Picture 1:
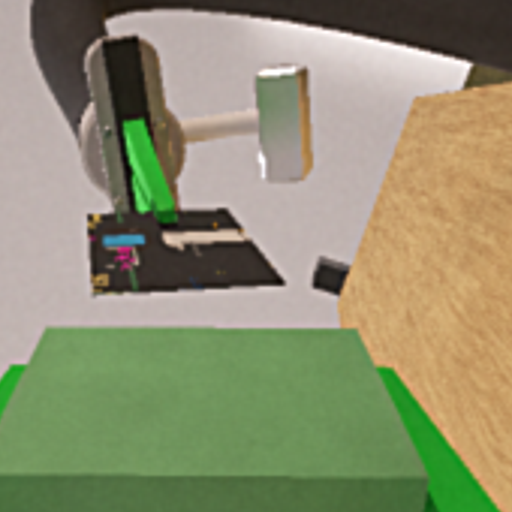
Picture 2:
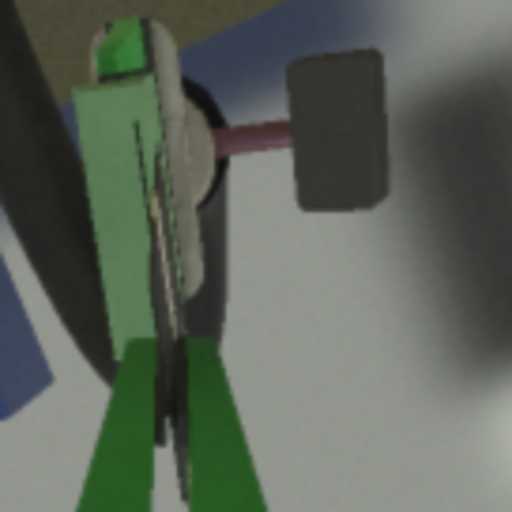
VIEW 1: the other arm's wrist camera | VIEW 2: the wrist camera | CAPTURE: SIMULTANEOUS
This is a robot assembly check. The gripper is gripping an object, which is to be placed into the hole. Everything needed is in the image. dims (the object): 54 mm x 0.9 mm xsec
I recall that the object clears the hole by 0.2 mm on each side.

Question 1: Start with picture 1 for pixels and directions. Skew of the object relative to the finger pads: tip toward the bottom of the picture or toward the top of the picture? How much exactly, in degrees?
0°
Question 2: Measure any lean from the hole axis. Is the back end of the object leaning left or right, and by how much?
Left, 9°
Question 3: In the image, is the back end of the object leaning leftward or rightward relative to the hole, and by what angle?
Leftward, 9°
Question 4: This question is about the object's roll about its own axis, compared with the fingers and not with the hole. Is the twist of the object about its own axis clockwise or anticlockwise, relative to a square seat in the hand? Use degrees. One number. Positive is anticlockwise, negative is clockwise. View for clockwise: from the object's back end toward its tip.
7
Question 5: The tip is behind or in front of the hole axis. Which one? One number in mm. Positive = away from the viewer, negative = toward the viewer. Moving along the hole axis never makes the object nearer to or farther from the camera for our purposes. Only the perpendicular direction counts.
-6.0
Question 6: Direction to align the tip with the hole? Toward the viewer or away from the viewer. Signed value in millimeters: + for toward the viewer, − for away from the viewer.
-6.0
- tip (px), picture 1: [190, 289]
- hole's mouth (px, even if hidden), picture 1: [204, 340]
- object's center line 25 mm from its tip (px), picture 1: [178, 261]
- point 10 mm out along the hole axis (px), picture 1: [204, 324]
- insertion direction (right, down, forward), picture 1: [-0.02, 0.45, -0.89]
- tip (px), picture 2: [172, 246]
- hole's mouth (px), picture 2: [149, 221]
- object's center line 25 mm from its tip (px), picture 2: [172, 285]
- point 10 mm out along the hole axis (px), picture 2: [148, 227]
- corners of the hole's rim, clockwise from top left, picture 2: [134, 124], [138, 124], [164, 311], [160, 311]
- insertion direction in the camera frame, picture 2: [0.02, -0.33, 0.94]
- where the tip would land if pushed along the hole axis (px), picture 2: [173, 232]
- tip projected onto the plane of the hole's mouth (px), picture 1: [189, 318]
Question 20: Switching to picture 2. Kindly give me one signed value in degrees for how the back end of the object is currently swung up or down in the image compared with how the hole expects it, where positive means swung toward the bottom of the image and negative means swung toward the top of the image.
+9°
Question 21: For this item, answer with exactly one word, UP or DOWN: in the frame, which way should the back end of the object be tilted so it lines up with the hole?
UP
